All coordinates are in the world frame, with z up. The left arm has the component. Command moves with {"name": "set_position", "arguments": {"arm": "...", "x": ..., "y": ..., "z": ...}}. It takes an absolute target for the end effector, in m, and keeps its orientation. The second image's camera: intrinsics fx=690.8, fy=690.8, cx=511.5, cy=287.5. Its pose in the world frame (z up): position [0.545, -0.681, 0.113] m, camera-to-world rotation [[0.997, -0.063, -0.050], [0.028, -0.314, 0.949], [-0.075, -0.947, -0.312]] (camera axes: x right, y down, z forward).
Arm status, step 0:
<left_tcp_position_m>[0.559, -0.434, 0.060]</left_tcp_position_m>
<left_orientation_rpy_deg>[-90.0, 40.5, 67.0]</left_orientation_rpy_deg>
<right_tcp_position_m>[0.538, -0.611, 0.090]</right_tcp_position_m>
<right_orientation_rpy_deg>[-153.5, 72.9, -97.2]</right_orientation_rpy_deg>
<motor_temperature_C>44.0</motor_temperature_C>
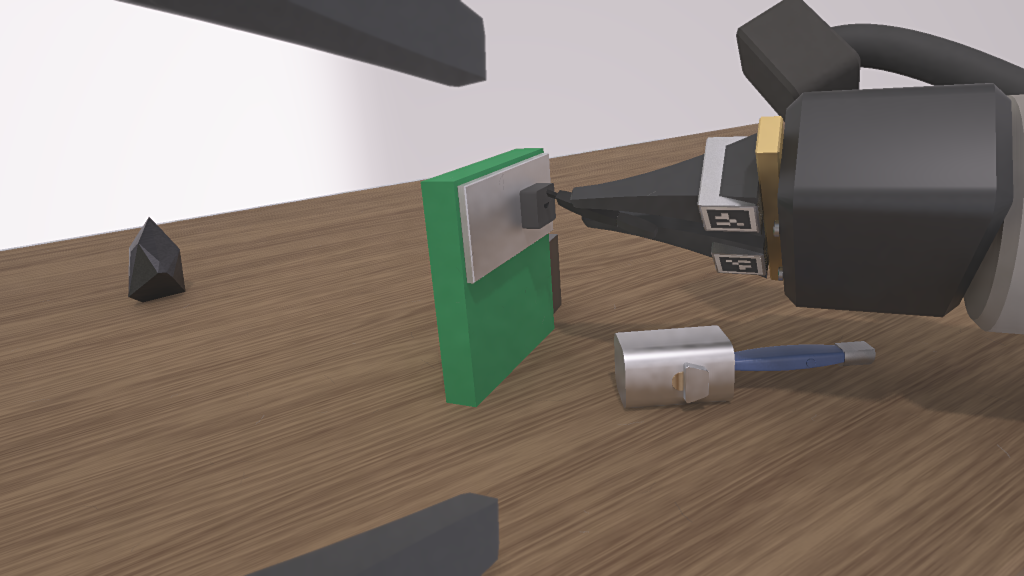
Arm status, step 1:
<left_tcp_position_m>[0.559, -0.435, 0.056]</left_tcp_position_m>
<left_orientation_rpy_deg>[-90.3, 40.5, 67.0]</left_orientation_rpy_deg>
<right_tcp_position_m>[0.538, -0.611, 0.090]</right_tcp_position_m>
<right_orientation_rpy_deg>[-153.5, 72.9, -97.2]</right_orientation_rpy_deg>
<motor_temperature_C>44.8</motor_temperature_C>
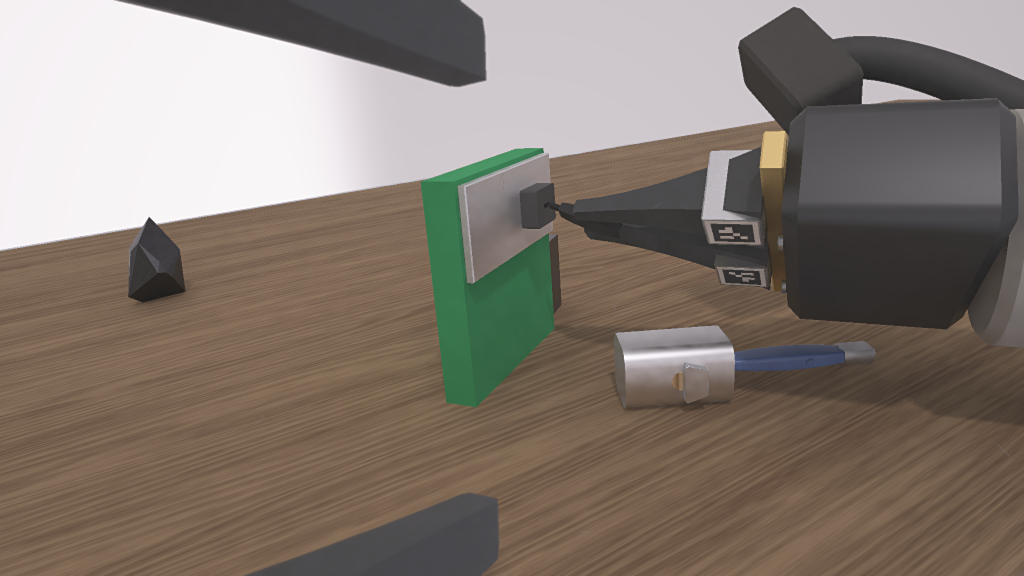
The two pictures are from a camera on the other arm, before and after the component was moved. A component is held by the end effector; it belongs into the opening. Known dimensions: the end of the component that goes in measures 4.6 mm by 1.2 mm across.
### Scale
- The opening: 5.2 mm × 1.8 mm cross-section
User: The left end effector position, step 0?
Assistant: [0.559, -0.434, 0.060]
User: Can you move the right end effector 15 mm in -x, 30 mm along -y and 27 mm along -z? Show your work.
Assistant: Now at [0.538, -0.611, 0.090]
Move by [-0.015, -0.030, -0.027]
x: 0.538 - 0.015 = 0.523
y: -0.611 - 0.030 = -0.641
z: 0.090 - 0.027 = 0.063
So: {"name": "set_position", "arguments": {"arm": "right", "x": 0.523, "y": -0.641, "z": 0.063}}
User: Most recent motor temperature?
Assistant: 44.8 C
